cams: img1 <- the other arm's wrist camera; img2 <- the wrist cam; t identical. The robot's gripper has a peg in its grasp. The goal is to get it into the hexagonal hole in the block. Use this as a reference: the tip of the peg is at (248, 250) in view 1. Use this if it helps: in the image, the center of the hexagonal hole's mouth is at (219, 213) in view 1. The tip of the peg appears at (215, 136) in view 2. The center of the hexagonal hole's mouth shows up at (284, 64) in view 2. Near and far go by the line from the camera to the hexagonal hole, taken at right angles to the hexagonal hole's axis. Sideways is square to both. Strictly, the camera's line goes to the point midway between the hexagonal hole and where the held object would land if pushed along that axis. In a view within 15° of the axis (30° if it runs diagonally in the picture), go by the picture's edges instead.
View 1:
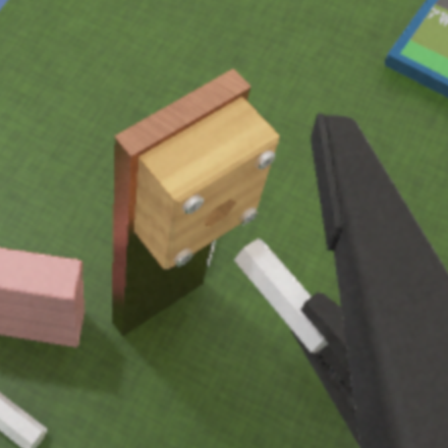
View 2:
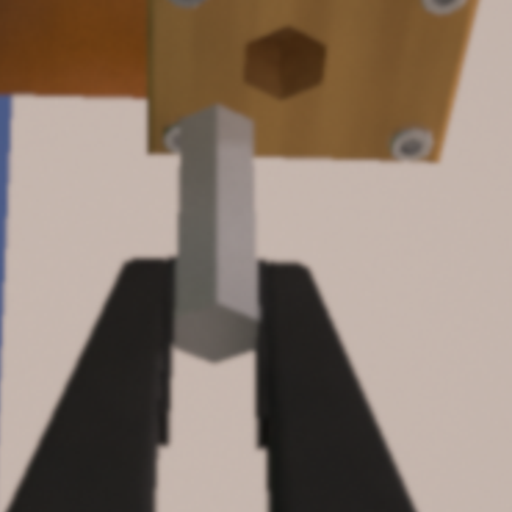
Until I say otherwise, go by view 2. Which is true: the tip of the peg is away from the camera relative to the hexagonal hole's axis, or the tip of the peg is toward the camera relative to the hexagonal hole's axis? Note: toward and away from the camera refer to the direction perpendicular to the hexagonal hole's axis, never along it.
Away
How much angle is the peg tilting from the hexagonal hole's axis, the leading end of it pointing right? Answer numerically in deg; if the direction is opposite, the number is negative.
-1
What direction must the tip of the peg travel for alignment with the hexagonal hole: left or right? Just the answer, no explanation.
Right
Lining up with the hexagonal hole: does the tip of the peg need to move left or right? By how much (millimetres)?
9.6 mm right
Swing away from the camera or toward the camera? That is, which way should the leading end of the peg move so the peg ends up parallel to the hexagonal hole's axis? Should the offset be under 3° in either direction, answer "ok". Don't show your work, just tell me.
ok
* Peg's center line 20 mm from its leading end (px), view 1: (291, 301)
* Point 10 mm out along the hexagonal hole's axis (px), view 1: (240, 237)
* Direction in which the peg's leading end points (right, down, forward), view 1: [-0.56, -0.71, 0.43]
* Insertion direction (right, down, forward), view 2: [0.04, -0.78, 0.62]
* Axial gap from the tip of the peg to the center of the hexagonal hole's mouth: 11.8 mm
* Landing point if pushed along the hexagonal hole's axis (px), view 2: (216, 81)
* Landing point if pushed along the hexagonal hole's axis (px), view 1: (224, 222)
